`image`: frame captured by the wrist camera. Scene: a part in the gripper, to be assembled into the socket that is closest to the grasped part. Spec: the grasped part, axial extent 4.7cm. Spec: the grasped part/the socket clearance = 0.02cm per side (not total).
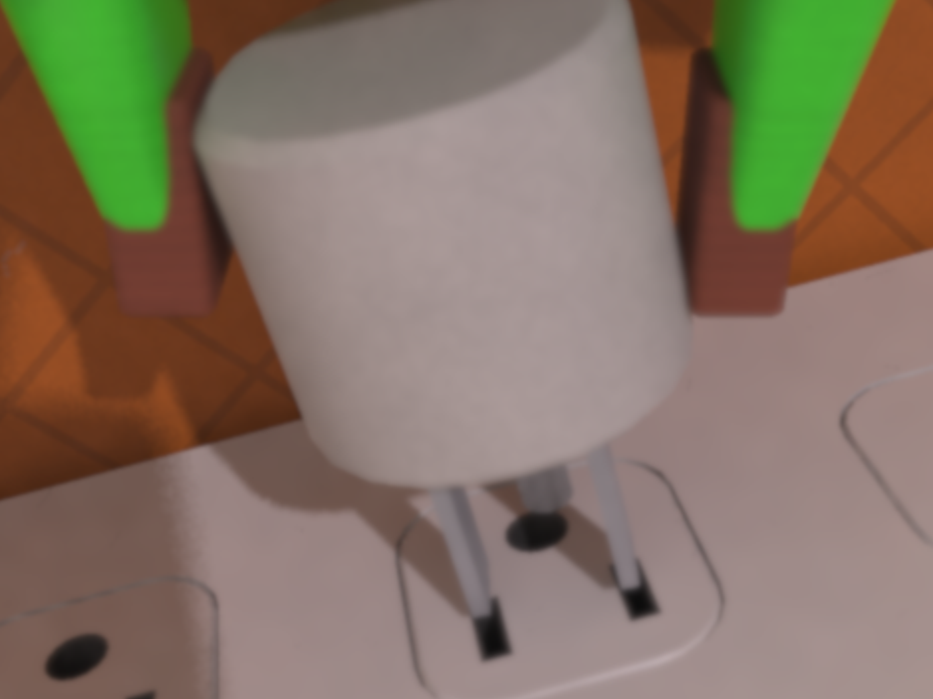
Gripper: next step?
Swing the part's rear end 2° right, pivoting on its leading end. Turn it 10° counterclockwise, as seen from its rear end. Shift the part 0.8 mm left and 1.8 mm towards the camera. Then guide it straight in.
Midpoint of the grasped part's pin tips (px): (551, 541)
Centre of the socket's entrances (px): (549, 570)
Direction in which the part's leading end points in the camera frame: [0.25, 0.81, 0.52]
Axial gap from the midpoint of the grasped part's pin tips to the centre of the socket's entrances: 1.7 mm
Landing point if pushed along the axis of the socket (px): (555, 555)
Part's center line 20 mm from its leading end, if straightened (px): (507, 352)
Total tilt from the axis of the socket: 2°
